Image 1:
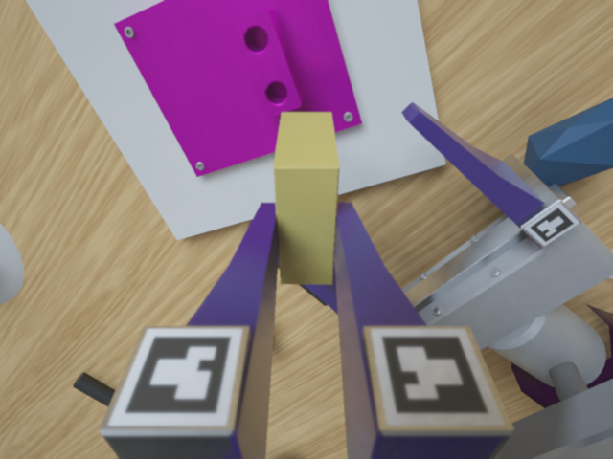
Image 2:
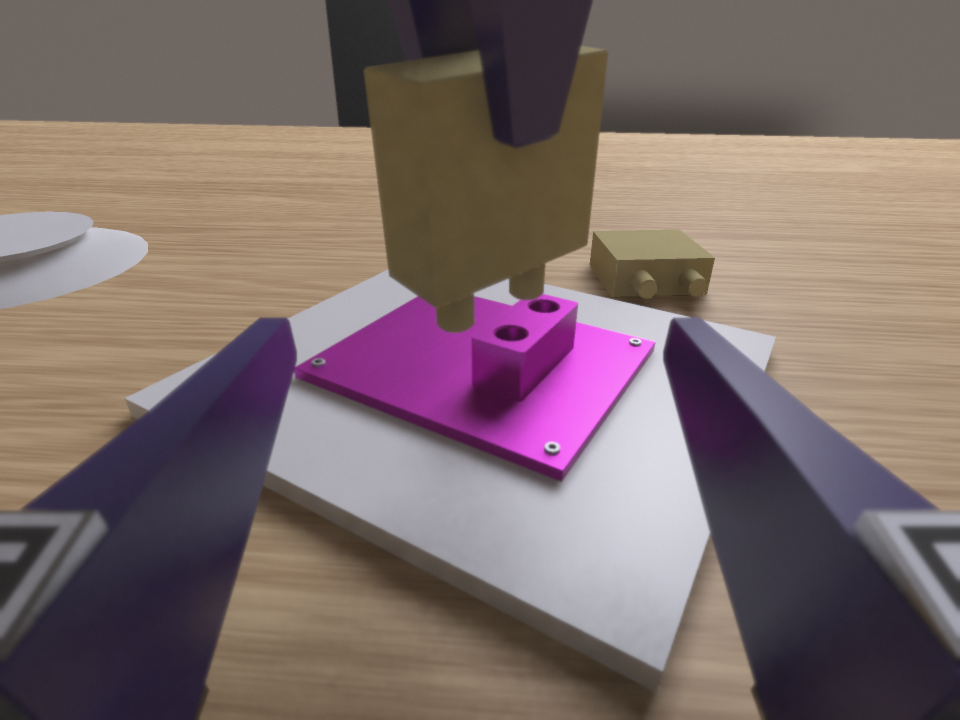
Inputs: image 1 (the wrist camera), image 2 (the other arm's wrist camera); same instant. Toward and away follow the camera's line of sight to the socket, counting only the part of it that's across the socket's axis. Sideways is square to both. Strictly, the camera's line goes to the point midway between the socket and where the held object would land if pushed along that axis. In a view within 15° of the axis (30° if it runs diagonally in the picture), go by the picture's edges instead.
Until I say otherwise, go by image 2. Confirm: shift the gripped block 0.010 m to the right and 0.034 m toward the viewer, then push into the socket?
Not yet. That move goes the wrong way. Tilt the gripped block's rear end 7° away from the viewer, pivoting on its tip. Twist it 20° anticlockwise, as seen from its rear end. Move the gripped block 0.010 m to the right and 0.034 m away from the viewer. Then push it straight in.

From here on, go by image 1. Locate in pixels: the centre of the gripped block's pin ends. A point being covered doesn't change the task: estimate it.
(306, 153)

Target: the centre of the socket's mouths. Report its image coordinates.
(266, 67)

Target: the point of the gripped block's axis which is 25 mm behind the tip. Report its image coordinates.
(306, 184)

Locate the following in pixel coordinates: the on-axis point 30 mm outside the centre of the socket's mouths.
(252, 81)

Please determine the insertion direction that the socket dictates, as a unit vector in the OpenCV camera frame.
[0.08, -0.53, 0.85]

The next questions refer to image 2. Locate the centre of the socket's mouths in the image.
(528, 318)

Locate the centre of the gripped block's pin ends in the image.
(492, 307)

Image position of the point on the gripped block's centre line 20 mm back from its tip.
(492, 229)

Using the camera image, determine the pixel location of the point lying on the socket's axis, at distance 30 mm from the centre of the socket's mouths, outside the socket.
(533, 221)

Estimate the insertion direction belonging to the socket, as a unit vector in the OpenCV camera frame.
[-0.01, 0.86, 0.50]

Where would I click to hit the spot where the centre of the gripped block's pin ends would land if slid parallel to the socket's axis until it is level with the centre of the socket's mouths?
(491, 375)

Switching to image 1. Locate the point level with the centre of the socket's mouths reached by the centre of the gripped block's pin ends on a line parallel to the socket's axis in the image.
(309, 139)
